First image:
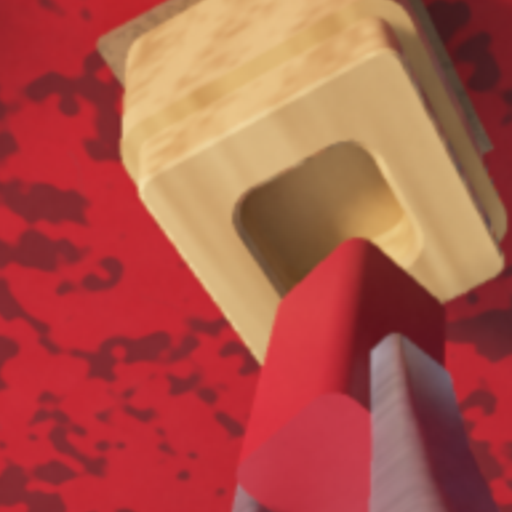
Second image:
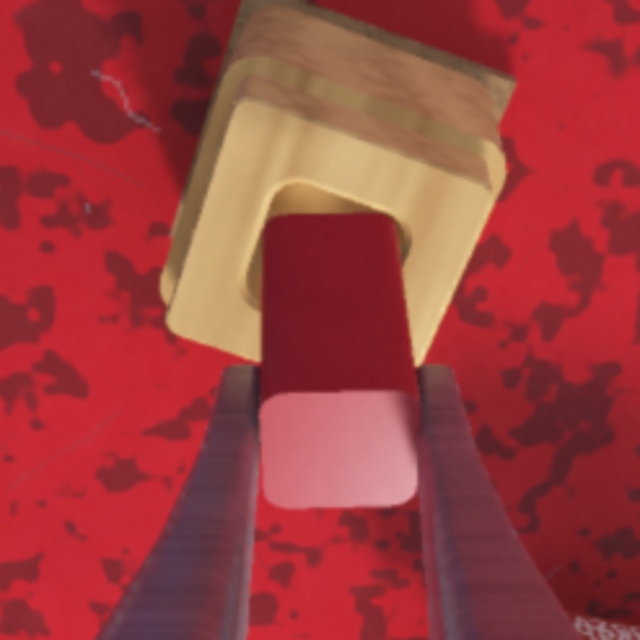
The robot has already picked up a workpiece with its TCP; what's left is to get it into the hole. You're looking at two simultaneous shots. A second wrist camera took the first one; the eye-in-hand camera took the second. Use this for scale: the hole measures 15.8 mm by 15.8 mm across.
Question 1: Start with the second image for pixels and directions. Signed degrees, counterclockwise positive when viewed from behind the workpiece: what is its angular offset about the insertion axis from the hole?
+20
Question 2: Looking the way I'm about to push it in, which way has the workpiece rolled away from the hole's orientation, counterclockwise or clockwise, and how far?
Counterclockwise, 20°.
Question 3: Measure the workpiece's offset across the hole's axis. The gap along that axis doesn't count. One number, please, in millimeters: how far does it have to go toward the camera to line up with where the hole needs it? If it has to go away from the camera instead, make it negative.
-4.2 mm
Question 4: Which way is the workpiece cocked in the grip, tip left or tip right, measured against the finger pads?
Left
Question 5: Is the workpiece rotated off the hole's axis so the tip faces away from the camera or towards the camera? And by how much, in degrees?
Towards, 10 degrees
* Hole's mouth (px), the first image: [329, 230]
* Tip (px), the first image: [361, 314]
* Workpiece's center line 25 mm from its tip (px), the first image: [340, 460]
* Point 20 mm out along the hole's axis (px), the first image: [349, 336]
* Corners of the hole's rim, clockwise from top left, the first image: [227, 207], [361, 136], [425, 251], [300, 314]
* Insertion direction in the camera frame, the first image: [-0.11, -0.65, 0.75]
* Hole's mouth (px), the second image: [323, 262]
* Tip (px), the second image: [329, 270]
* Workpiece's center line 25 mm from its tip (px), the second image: [339, 432]
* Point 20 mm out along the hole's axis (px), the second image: [313, 345]
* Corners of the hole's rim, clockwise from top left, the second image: [279, 176], [413, 224], [364, 341], [237, 298]
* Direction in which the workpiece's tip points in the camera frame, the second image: [-0.04, -0.68, 0.73]
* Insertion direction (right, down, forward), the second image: [0.04, -0.53, 0.84]
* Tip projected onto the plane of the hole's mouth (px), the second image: [334, 228]
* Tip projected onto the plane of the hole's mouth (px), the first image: [349, 258]
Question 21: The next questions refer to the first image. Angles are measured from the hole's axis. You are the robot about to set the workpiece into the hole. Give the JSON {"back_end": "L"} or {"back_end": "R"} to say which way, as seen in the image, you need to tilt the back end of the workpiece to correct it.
{"back_end": "R"}
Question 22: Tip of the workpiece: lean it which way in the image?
Left
